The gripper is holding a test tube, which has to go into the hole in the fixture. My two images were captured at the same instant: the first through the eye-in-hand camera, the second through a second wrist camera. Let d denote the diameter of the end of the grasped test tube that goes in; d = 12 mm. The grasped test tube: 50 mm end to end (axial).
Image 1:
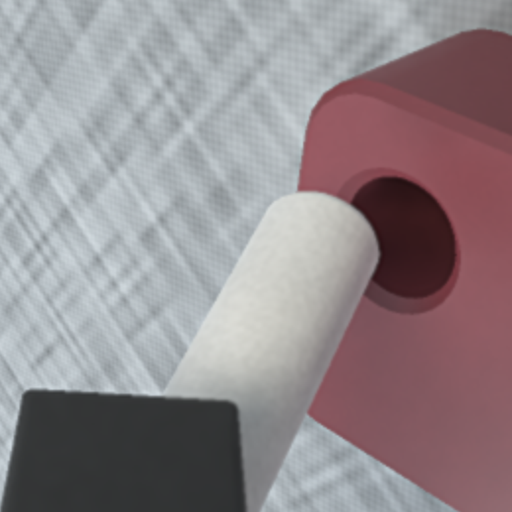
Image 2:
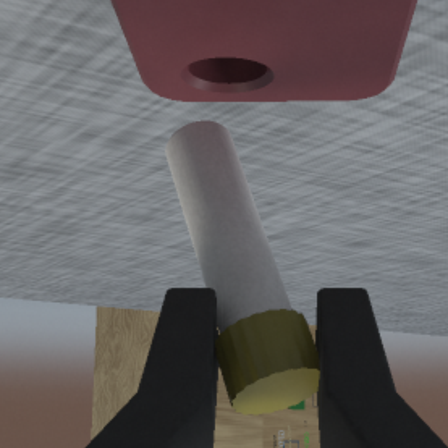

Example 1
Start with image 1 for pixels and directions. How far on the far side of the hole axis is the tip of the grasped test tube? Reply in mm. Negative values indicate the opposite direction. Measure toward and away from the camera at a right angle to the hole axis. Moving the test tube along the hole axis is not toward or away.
-3.3
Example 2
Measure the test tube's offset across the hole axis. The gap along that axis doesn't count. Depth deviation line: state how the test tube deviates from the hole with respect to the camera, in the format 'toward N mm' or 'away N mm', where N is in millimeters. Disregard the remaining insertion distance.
toward 3.3 mm
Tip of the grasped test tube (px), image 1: (323, 233)
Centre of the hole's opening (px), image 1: (392, 242)
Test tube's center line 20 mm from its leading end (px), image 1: (244, 385)
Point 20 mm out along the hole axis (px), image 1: (272, 313)
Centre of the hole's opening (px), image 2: (227, 76)
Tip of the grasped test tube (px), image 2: (197, 140)
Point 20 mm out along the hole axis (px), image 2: (226, 184)
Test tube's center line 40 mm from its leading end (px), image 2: (261, 337)
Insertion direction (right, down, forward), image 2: [0.00, -0.98, 0.22]
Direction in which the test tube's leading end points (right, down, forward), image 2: [-0.29, -0.81, 0.51]
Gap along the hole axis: 11.8 mm
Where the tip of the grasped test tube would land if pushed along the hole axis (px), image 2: (198, 78)
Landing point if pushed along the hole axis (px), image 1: (392, 195)
